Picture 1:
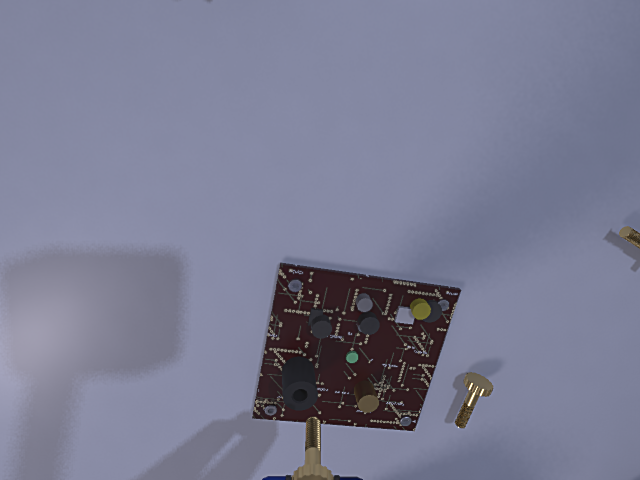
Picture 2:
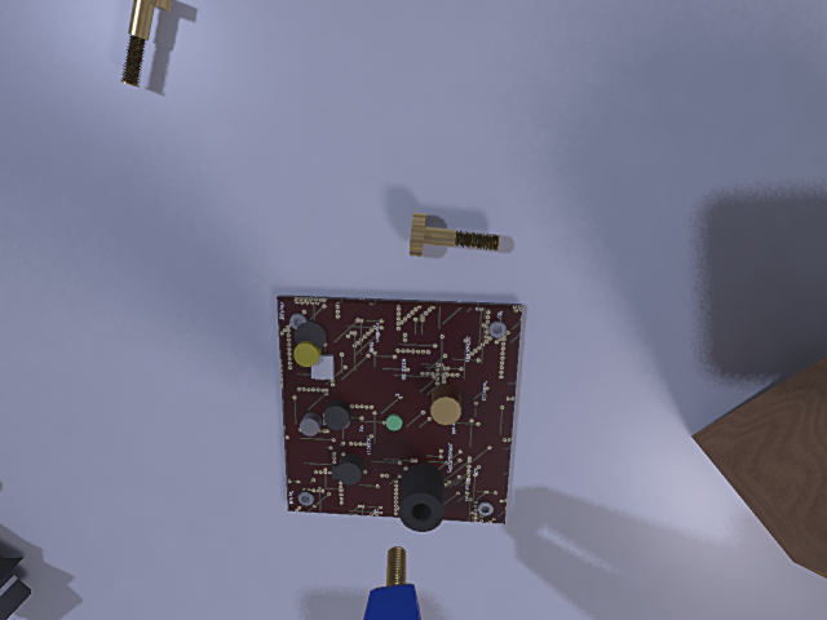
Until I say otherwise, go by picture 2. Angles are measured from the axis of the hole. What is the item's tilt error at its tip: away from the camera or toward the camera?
The tip is off by 5° toward the camera.
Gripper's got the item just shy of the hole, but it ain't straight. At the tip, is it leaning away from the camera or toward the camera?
Toward
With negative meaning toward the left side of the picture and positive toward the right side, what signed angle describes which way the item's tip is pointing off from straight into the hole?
-4°
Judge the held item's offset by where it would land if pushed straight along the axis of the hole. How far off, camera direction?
1.3 mm too close to the camera.
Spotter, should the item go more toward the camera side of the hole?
No
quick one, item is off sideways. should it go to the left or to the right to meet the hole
to the right
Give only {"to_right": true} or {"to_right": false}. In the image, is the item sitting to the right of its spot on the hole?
{"to_right": false}
